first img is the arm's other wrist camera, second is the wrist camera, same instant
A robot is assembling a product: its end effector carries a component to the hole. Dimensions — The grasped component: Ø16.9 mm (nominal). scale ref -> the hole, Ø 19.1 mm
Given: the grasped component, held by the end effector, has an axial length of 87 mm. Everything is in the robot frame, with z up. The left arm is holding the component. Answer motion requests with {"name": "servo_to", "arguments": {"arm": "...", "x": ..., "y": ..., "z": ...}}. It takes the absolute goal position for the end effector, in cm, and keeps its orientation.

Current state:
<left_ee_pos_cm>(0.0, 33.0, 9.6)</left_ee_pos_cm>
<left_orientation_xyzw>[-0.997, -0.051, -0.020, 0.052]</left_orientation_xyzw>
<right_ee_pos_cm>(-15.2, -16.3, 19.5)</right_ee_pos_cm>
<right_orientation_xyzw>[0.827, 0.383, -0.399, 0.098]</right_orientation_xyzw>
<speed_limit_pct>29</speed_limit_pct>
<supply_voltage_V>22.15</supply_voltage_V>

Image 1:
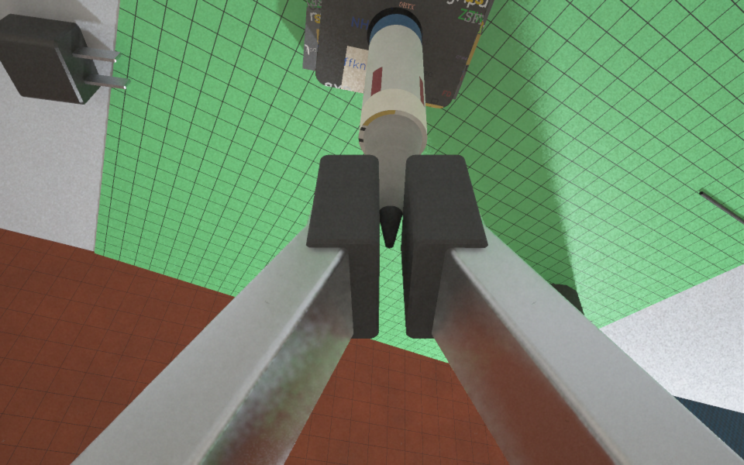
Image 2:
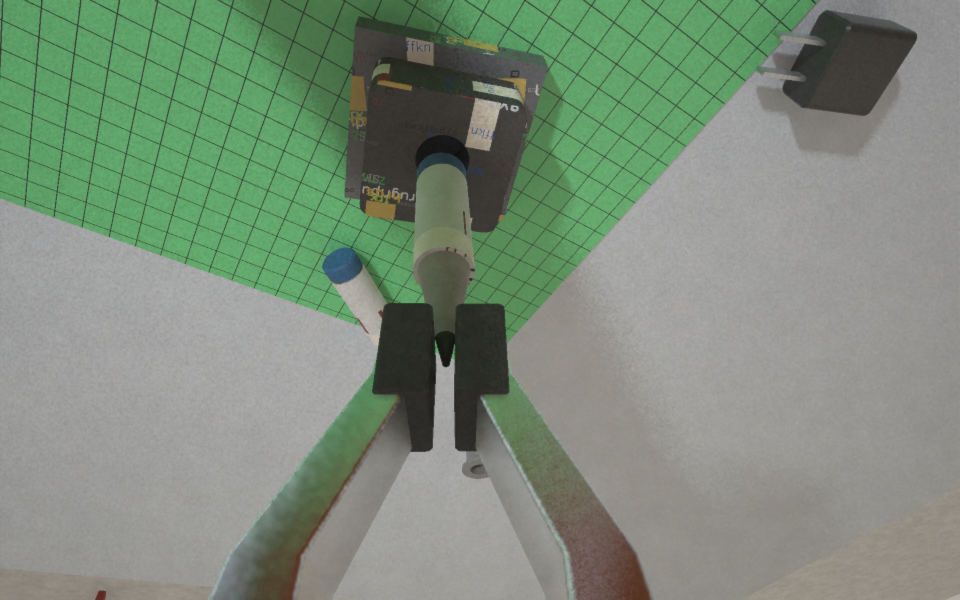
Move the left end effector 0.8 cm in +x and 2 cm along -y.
{"name": "servo_to", "arguments": {"arm": "left", "x": 0.8, "y": 31.0, "z": 9.6}}
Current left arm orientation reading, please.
[-0.997, -0.051, -0.020, 0.052]
